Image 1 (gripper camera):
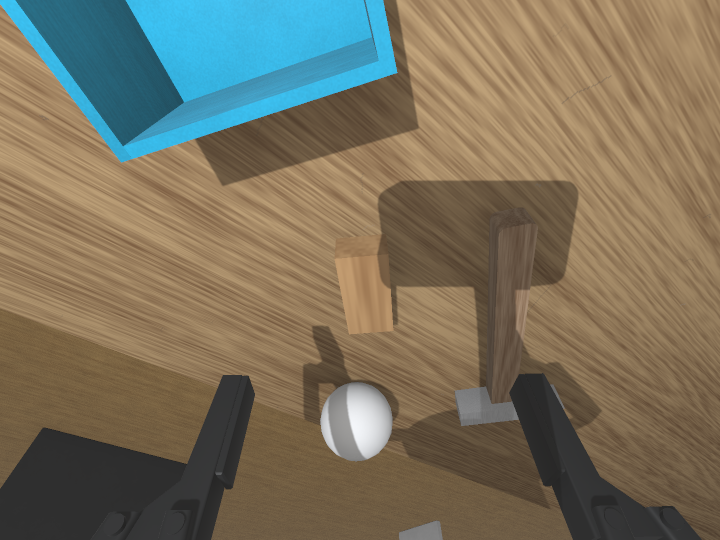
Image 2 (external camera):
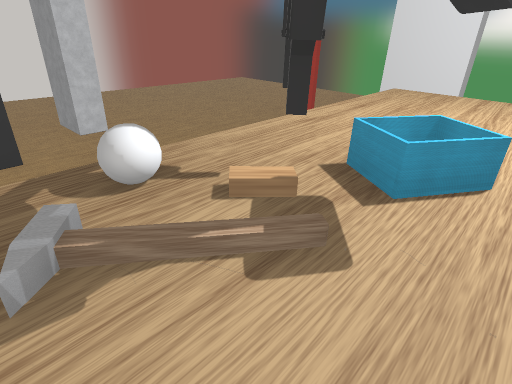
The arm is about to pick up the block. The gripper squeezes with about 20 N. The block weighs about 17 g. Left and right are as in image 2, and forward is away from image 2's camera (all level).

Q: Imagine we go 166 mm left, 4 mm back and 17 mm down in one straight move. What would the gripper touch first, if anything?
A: Nothing
